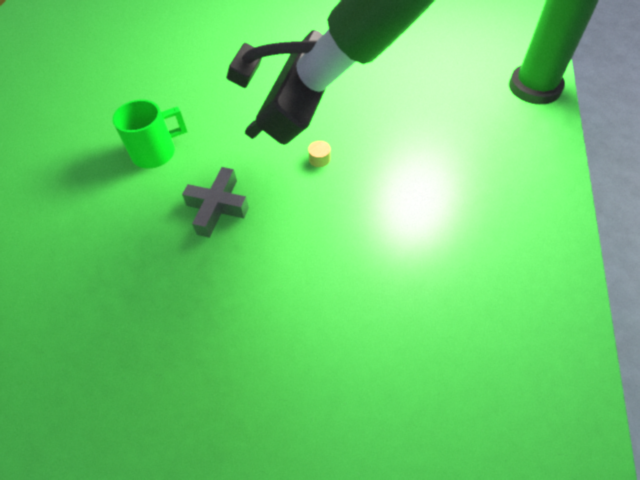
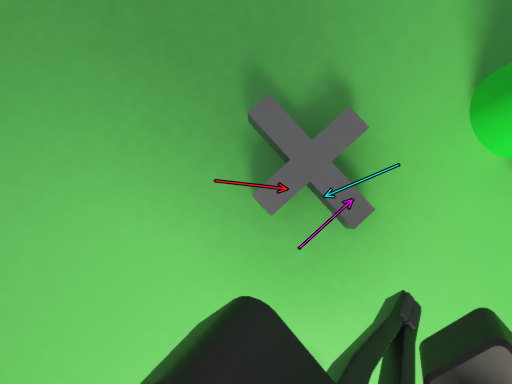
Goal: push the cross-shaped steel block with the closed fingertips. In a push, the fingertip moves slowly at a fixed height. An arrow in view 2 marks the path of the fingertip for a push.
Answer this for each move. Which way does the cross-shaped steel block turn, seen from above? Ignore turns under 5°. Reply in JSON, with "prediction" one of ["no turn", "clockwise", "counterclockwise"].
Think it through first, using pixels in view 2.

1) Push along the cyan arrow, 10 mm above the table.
Center of mass: (308, 163)
Path: (398, 164) to (325, 196)
Looking along the push, its line passes 26 mm left of the center of mass.
Pushing on the left turns it clockwise.
Answer: {"prediction": "clockwise"}
